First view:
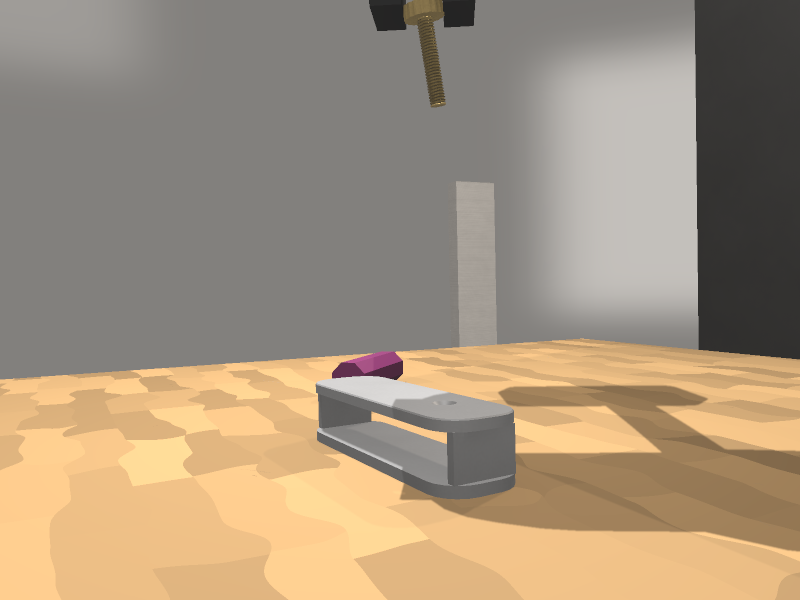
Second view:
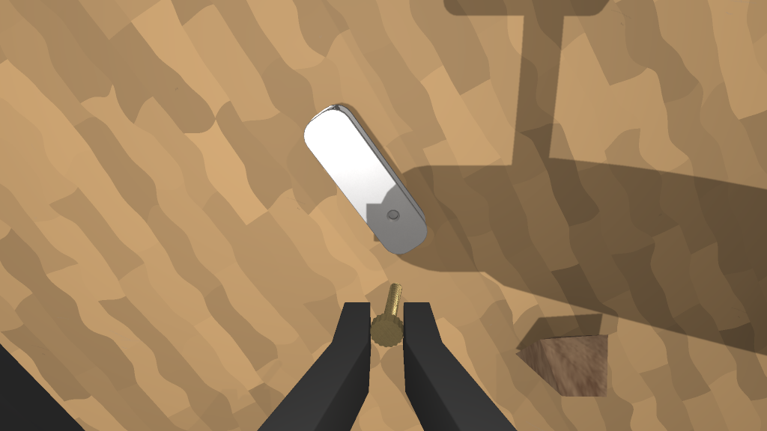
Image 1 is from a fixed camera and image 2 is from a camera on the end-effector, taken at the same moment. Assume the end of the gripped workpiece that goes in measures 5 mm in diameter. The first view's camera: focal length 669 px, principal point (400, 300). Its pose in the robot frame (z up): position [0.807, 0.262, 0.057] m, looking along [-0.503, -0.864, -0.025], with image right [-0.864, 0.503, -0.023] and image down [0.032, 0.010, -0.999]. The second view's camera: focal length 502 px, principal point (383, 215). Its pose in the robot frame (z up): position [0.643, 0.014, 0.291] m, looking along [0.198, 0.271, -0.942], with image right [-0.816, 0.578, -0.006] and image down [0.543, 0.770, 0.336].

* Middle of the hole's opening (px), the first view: (444, 402)
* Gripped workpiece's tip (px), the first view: (438, 105)
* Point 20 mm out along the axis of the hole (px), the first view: (442, 336)
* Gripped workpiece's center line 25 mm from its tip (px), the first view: (424, 19)
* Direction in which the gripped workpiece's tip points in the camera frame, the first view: [0.17, 0.98, 0.12]
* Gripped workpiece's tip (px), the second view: (396, 287)
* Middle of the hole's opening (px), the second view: (393, 215)
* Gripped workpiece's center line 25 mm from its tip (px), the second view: (387, 326)
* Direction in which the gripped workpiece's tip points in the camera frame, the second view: [0.14, -0.43, 0.89]
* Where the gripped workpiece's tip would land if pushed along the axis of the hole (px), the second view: (393, 214)
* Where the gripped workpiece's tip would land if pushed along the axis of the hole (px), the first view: (444, 402)
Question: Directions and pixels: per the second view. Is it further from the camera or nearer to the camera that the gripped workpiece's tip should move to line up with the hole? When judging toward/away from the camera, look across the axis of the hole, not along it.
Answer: Further
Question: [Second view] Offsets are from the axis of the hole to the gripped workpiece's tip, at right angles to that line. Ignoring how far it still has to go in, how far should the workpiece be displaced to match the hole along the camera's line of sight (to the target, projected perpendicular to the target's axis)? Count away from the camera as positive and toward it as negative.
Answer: +1.0 mm
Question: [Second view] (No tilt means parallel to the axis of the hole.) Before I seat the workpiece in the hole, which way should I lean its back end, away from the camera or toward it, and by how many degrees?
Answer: Toward the camera, by 6 degrees.
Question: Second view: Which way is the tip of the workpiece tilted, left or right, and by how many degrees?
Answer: Right, 8 degrees
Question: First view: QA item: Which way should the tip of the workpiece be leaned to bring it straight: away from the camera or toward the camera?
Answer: The tip should be leaned 6° toward the camera.
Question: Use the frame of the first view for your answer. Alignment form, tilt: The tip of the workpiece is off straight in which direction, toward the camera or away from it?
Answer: The tip is off straight by 6° away from the camera.
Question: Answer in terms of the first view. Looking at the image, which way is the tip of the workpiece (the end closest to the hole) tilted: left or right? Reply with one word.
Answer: right
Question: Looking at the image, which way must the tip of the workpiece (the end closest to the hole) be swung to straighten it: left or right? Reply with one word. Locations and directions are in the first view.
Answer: left
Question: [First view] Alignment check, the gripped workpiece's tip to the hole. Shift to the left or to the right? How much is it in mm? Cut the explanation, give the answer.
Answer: Left, 0.1 mm
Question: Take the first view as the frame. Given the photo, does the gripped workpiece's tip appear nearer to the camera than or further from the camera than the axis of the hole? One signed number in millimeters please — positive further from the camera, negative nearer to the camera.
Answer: +1.0
